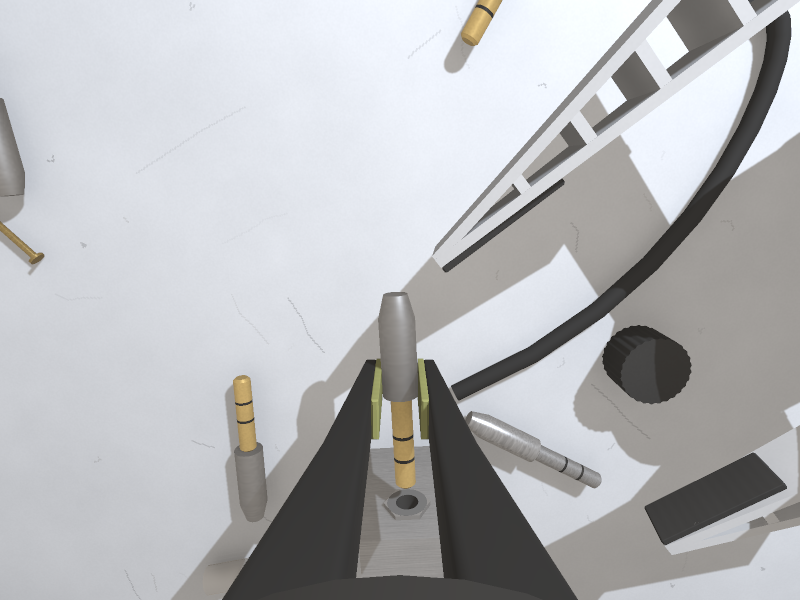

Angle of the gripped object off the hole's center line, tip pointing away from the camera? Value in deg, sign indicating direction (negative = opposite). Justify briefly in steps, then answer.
If it were straight, the gripped object would be seen about 54° from end-on
It's seen about 57° from end-on
Its rear end leans 57 - 54 = 3° away from the camera, so its tip points toward the camera
Answer: -3
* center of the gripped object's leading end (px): (405, 484)
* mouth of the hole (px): (407, 502)
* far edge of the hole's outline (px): (406, 494)
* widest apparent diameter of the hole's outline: 22 px
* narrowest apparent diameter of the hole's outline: 15 px
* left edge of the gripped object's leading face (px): (398, 485)
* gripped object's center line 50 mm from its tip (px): (397, 330)
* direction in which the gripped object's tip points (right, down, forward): [0.05, 0.98, 0.21]
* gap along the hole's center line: 6.6 mm
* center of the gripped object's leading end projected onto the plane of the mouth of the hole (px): (406, 502)
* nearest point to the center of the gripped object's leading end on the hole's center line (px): (406, 483)
